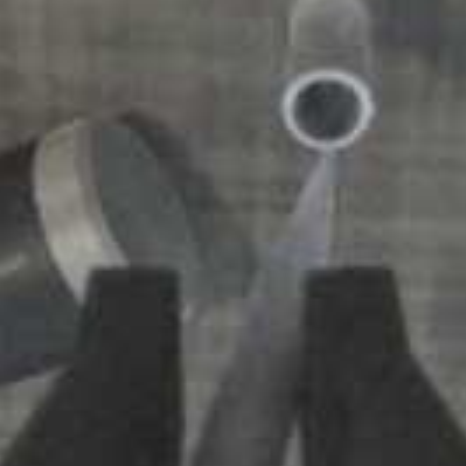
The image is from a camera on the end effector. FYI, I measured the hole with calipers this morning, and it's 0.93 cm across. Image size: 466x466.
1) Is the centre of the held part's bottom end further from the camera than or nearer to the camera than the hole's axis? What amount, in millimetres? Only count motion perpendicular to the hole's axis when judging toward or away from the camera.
0 mm

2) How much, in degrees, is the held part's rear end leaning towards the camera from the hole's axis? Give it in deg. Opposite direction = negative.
2

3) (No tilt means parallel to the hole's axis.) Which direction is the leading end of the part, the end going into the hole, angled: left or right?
right

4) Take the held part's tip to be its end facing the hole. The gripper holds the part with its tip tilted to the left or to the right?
The tip is tilted to the right.

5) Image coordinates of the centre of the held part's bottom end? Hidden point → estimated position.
x=331, y=149

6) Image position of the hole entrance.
x=327, y=110

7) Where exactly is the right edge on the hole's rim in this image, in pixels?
x=362, y=111

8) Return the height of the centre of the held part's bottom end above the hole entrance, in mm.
12 mm

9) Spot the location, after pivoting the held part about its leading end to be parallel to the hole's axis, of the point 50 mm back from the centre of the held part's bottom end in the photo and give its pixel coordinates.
x=325, y=410

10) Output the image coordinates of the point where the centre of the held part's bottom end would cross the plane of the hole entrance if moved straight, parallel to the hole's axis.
x=331, y=108

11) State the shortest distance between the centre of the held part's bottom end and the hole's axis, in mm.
1 mm
